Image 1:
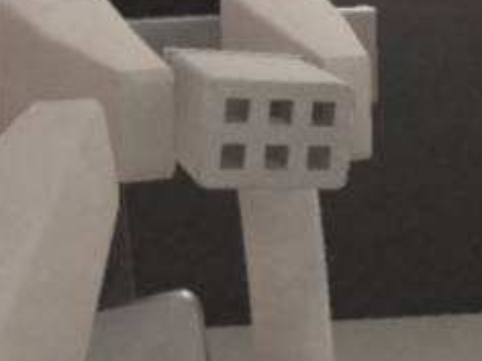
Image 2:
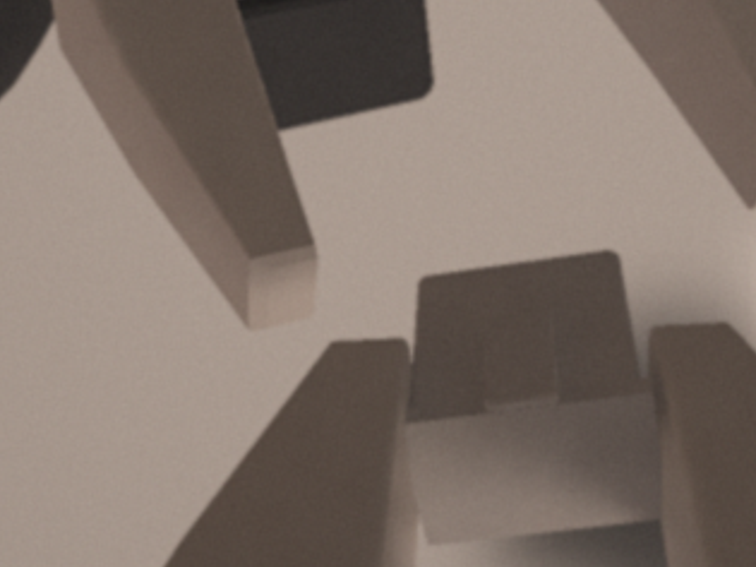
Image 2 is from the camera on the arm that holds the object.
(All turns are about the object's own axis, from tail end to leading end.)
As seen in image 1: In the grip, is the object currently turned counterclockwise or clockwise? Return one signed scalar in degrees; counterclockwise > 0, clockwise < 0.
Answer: -6.3

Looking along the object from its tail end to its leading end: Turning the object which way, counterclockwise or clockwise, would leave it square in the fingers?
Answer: Clockwise

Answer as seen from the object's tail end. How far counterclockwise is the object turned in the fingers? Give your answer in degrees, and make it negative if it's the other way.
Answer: 6.3
